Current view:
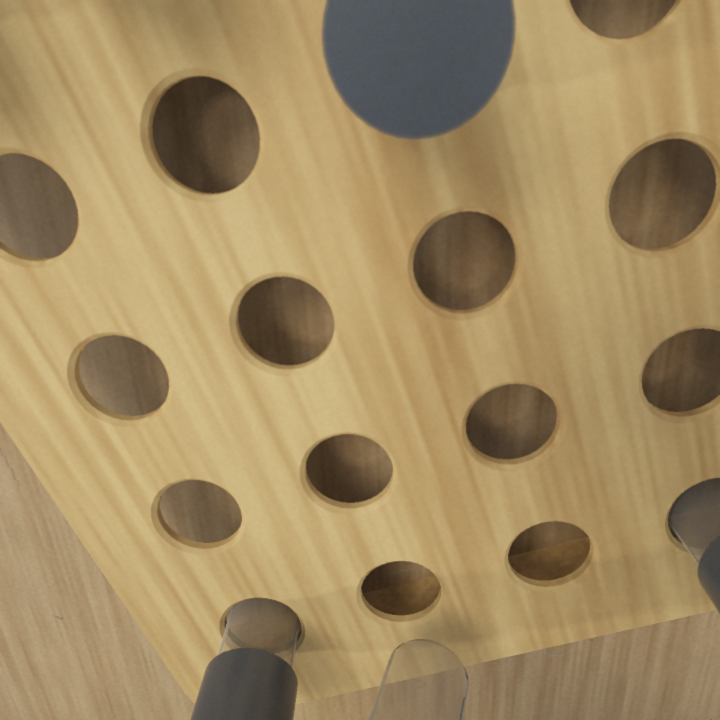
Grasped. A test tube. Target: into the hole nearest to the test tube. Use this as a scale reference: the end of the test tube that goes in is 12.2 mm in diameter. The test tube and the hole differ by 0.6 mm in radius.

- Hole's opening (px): [401, 595]
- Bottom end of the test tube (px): [429, 669]
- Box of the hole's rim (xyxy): [360, 564, 441, 625]
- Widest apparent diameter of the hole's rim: 81 px
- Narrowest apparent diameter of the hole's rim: 61 px
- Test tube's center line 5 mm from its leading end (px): [422, 696]
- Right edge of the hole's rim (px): [441, 593]
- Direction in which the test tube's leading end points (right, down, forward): [0.31, -0.29, 0.91]
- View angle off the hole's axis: 45.4°
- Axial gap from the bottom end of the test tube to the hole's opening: 10 mm
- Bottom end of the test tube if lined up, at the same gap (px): [403, 648]
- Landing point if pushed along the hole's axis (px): [424, 615]
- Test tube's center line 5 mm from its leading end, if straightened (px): [432, 700]

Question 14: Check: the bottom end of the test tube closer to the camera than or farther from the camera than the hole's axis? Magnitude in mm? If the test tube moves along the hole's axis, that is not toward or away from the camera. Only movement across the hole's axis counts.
5 mm farther

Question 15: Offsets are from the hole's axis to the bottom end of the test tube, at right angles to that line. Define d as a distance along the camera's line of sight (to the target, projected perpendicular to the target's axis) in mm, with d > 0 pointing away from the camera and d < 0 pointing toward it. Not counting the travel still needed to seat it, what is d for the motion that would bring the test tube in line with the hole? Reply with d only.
-5

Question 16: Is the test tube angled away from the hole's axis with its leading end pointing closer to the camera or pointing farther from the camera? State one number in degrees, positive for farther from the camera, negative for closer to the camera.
7.3

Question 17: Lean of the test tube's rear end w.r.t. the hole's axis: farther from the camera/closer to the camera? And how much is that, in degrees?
7.3° closer

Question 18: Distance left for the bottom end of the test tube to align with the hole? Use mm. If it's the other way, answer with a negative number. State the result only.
4

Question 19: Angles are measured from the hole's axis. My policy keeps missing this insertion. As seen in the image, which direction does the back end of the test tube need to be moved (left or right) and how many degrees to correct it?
Right, 15.8 degrees

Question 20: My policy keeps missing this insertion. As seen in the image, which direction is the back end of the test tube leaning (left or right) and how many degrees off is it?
Left, 15.8 degrees
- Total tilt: 17.4°
